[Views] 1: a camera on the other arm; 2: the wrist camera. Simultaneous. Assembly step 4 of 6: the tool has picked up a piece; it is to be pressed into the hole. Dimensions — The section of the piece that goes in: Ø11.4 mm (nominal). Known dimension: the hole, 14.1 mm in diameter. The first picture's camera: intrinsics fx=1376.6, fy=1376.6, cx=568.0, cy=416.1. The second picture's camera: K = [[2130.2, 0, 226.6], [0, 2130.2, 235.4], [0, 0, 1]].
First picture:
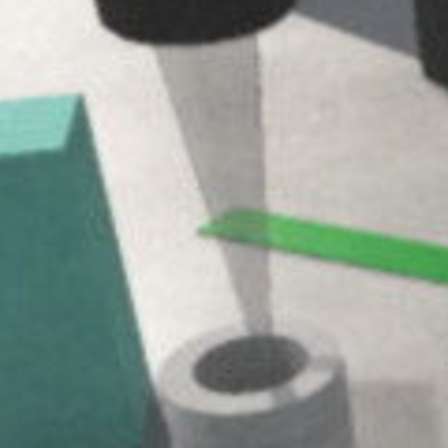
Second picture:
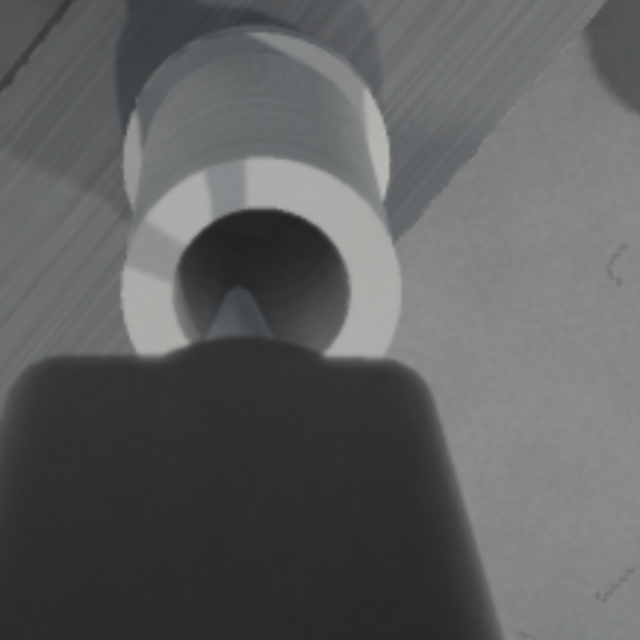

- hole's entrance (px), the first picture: (251, 363)
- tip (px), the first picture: (263, 350)
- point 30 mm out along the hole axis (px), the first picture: (205, 127)
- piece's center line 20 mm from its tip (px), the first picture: (235, 199)
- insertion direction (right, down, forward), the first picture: [0.04, 0.83, 0.55]
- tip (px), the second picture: (238, 301)
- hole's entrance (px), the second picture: (261, 293)
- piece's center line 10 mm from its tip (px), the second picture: (239, 339)
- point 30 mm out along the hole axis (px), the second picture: (266, 432)
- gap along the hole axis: 1 mm
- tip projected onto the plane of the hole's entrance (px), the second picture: (238, 296)
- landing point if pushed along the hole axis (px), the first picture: (265, 359)
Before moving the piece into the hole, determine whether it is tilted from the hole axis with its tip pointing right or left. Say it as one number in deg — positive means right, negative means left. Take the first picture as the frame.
0
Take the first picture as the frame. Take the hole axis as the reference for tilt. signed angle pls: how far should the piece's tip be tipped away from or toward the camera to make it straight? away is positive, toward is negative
-2°
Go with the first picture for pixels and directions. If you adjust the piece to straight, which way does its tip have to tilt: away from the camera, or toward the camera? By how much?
Toward the camera, 2 degrees
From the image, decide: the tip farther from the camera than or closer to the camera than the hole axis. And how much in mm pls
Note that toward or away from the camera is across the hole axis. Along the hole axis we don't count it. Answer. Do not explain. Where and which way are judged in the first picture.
0 mm
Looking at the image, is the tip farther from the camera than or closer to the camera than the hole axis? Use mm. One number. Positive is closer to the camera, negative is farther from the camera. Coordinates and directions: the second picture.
0
